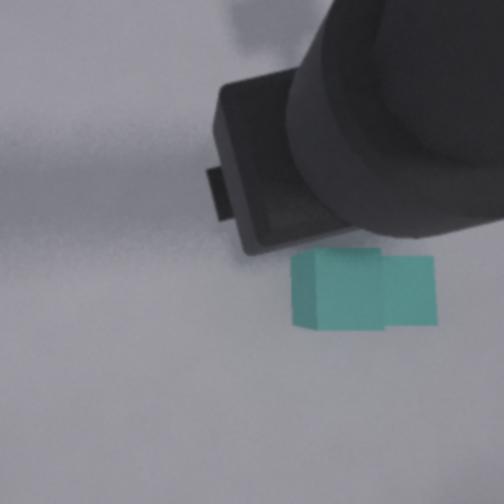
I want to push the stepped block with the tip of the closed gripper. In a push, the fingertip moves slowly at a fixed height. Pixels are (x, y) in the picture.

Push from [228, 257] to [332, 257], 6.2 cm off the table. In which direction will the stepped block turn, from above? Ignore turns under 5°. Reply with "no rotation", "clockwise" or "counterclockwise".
clockwise
